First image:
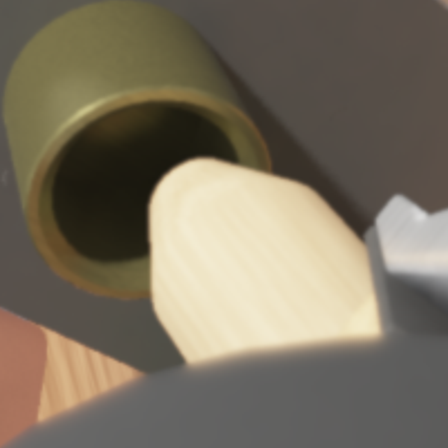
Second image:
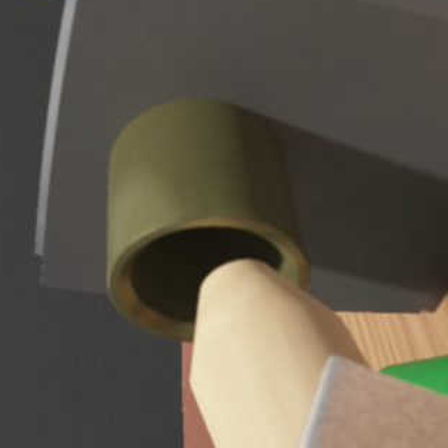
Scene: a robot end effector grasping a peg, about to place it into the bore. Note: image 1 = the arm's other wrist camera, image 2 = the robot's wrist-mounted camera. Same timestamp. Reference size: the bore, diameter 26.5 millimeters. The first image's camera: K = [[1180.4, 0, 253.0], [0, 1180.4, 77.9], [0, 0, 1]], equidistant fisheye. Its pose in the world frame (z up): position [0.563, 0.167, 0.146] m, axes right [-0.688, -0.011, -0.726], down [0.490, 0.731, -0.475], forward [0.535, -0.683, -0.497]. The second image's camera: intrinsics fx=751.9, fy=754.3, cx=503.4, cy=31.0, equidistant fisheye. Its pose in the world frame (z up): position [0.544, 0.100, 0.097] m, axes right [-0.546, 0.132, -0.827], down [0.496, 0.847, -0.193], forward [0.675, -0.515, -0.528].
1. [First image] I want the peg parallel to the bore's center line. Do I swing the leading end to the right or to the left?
Right
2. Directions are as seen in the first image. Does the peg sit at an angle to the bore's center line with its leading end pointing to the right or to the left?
Left
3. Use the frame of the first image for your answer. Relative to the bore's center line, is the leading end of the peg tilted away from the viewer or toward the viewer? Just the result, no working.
Toward
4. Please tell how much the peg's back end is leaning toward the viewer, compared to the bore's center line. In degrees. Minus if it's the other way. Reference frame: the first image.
-7
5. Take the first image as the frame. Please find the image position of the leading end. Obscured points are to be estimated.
[193, 198]
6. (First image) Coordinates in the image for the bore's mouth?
[151, 199]
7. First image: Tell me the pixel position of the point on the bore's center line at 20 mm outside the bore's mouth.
[186, 289]
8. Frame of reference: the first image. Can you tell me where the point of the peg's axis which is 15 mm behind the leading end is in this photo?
[245, 265]
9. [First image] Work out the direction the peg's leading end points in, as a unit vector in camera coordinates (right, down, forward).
[-0.47, -0.48, 0.74]
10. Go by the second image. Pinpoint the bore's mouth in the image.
[210, 287]
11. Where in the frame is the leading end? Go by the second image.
[237, 286]
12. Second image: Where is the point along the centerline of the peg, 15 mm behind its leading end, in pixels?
[271, 360]
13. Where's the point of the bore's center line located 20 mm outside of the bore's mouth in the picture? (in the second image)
[225, 394]
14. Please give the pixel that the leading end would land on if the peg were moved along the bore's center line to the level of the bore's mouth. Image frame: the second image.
[235, 274]
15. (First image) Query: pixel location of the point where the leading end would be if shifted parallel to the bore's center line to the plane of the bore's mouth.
[188, 188]
